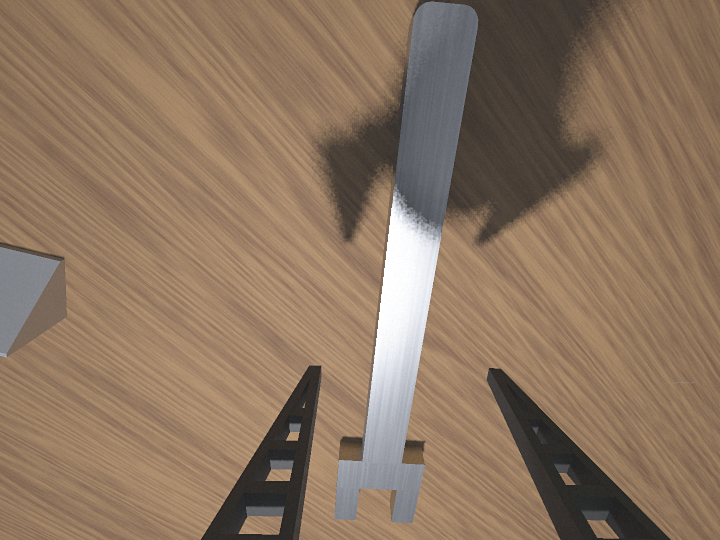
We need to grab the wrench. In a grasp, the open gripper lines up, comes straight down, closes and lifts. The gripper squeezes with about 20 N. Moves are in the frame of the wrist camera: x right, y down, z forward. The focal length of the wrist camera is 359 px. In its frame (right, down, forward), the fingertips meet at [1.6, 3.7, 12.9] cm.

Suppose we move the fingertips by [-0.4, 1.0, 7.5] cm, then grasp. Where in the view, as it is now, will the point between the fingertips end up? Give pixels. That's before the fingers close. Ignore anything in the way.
[381, 352]

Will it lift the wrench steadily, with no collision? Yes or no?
Yes

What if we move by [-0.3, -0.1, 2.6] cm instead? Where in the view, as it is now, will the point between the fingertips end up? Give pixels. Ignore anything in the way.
[391, 354]
